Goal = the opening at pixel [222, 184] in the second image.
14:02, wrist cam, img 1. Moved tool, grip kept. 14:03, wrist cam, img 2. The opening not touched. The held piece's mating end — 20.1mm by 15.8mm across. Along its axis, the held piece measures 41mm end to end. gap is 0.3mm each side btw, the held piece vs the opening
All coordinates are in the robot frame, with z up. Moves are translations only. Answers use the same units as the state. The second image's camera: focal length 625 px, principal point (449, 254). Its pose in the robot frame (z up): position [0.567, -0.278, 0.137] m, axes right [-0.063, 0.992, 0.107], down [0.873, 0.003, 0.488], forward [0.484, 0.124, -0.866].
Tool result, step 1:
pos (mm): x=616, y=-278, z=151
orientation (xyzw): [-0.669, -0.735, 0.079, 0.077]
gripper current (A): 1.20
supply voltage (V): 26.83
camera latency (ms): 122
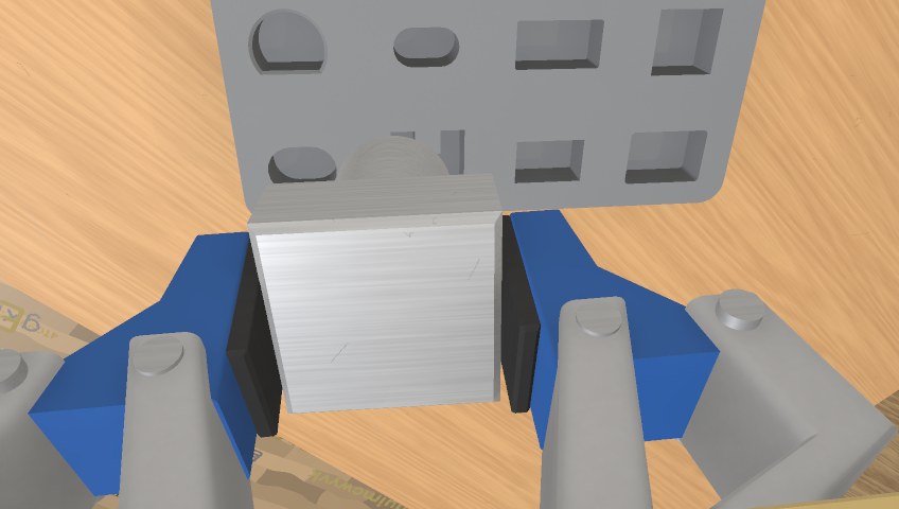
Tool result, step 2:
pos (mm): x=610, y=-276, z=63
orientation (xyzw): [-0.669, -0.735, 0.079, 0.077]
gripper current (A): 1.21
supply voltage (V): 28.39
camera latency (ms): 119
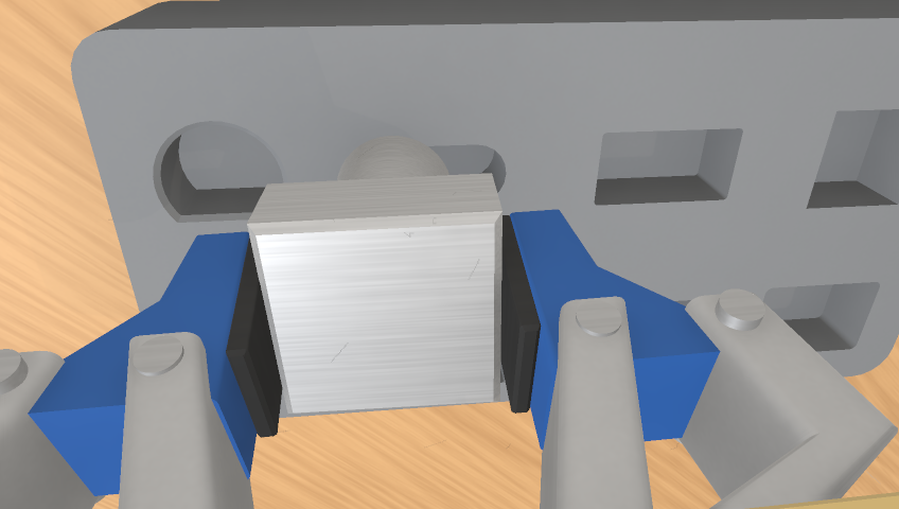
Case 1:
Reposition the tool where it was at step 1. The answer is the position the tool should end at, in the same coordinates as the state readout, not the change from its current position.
x=616, y=-278, z=151
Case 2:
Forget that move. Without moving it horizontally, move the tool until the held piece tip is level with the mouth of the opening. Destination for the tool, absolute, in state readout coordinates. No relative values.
x=610, y=-276, z=61
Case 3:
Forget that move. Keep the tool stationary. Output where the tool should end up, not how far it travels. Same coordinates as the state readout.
x=610, y=-276, z=63
